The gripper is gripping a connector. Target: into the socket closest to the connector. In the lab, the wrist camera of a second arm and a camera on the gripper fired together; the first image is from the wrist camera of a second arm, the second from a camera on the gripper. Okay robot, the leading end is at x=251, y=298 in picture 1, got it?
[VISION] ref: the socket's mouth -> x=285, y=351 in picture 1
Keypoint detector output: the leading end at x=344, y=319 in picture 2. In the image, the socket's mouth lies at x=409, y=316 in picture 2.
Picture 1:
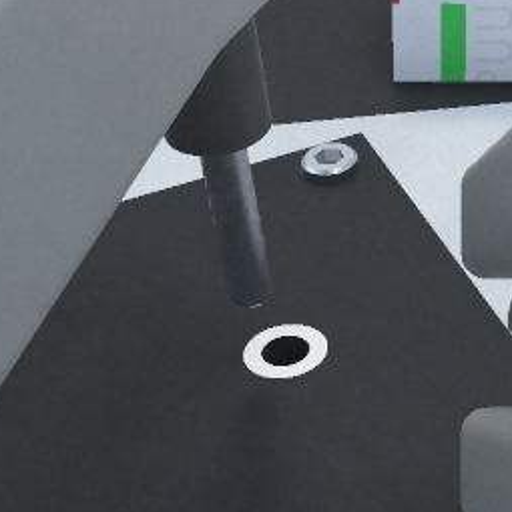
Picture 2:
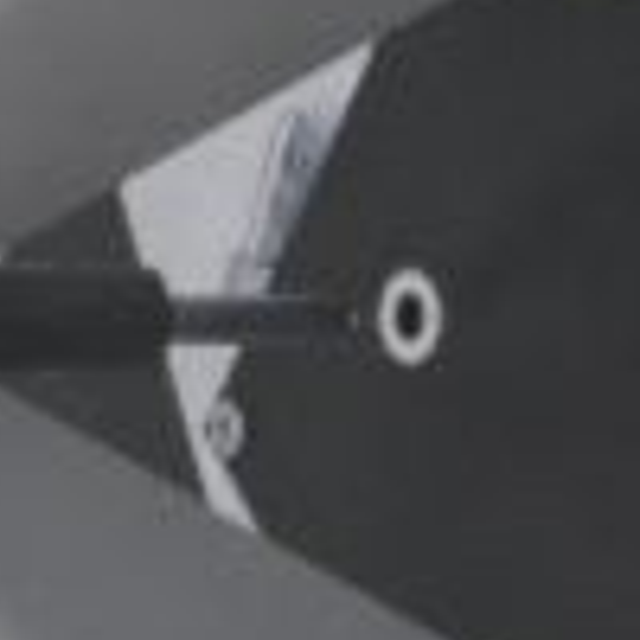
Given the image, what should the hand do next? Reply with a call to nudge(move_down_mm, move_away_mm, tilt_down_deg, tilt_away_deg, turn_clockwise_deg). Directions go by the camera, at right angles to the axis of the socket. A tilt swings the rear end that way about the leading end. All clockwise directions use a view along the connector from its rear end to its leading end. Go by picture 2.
nudge(-0.3, 3.0, 0, 0, 0)
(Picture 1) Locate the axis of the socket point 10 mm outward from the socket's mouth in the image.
x=269, y=265
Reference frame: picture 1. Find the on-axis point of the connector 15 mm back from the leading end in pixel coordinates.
x=224, y=157
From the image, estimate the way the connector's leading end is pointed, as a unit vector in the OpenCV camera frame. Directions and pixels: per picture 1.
[0.06, 0.77, 0.63]
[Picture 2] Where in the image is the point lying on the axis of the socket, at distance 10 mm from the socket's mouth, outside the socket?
x=305, y=316
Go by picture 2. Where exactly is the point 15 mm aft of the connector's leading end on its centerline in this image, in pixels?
x=179, y=319
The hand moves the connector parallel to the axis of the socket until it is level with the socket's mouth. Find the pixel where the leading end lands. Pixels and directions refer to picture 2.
x=431, y=319
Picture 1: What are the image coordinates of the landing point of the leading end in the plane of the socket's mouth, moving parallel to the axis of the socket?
x=265, y=369
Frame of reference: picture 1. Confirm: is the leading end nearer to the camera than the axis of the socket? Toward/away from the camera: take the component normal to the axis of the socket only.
Yes
